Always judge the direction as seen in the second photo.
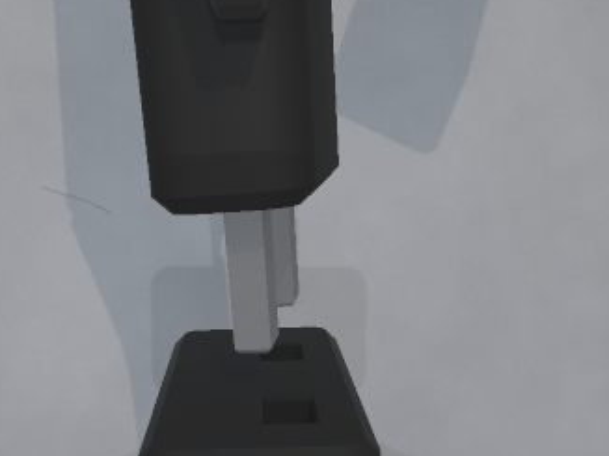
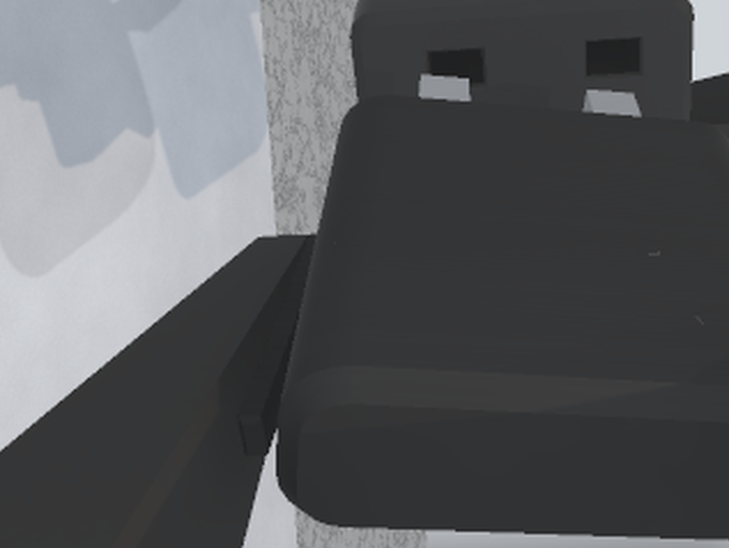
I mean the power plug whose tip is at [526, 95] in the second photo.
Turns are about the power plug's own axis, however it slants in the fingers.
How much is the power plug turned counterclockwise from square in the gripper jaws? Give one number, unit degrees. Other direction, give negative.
-10
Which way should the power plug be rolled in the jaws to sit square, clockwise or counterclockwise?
counterclockwise
